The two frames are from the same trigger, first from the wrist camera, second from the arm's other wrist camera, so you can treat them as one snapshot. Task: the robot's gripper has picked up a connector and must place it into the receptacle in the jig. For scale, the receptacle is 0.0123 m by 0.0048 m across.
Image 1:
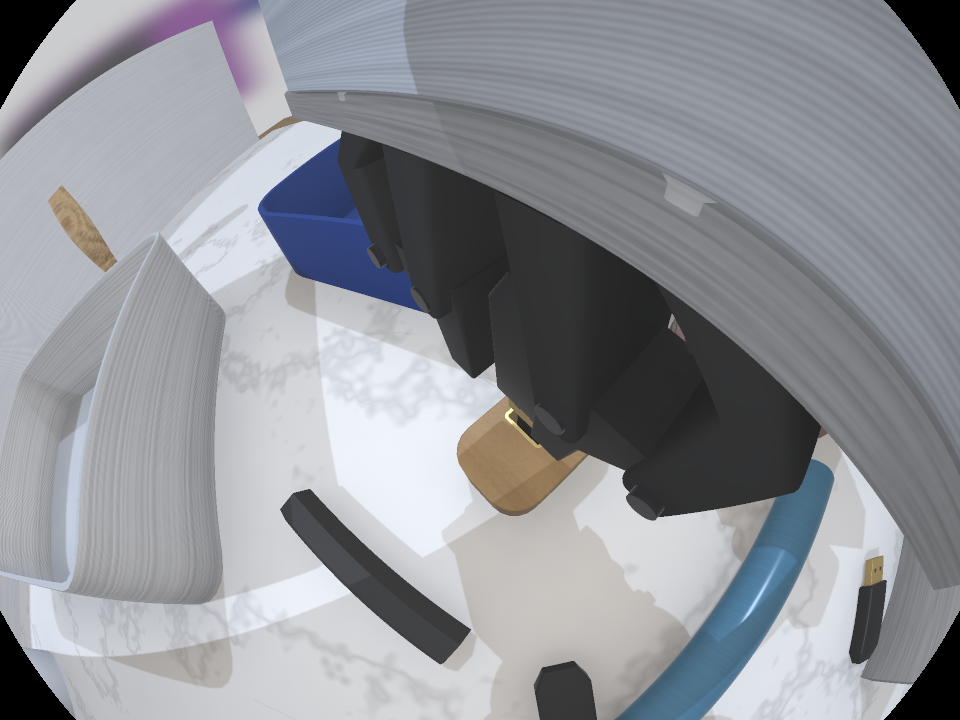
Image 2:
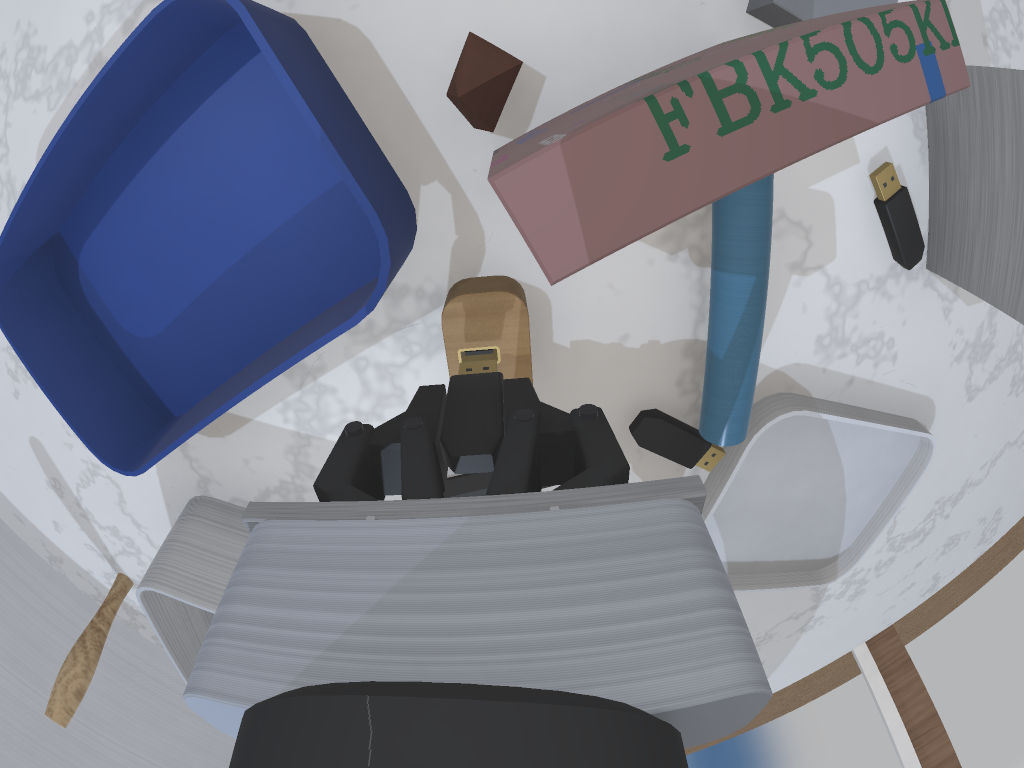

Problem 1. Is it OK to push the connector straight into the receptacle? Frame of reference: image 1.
Yes. It's lined up and straight, so guide it straight in.
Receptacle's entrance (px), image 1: [528, 424]
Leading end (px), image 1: [530, 415]
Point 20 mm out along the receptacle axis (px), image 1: [532, 394]
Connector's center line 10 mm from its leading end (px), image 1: [532, 399]
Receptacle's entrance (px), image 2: [479, 356]
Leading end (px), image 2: [478, 366]
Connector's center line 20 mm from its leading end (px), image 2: [476, 399]
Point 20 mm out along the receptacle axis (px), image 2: [477, 386]
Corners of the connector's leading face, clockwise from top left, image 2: [459, 362], [496, 359], [497, 371], [461, 374]
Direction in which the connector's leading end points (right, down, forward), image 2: [-0.03, -0.50, 0.86]
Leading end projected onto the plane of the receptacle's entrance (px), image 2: [479, 356]
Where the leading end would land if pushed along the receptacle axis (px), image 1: [528, 425]
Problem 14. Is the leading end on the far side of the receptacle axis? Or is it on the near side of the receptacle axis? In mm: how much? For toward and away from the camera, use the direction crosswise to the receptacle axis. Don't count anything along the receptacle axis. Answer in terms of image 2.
0.0 mm
